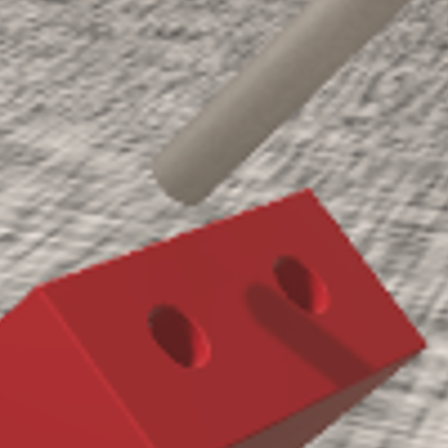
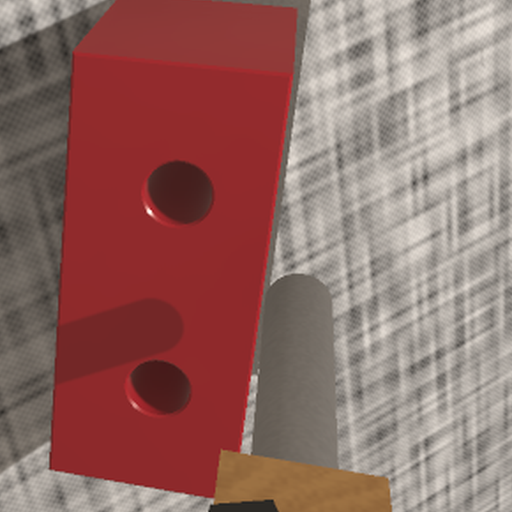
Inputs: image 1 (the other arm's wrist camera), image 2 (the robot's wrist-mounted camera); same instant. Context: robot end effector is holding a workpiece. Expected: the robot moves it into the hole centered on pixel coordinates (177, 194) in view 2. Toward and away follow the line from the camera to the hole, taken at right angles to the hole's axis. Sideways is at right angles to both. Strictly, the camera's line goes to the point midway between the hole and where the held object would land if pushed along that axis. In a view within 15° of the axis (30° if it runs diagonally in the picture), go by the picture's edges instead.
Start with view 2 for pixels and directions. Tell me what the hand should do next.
Move the workpiece 18.4 mm left and 10.2 mm toward the camera. Then guide it straight in.
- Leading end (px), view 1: [177, 179]
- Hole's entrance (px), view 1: [179, 335]
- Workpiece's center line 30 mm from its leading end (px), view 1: [322, 36]
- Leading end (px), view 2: [298, 303]
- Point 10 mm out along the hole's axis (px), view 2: [169, 221]
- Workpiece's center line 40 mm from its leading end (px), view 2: [293, 477]
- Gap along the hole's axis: 7.2 mm
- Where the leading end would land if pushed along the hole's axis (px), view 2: [298, 280]
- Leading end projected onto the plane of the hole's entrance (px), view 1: [145, 211]
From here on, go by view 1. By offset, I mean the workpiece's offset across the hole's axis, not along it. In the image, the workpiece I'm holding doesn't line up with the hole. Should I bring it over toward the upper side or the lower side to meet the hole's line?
lower
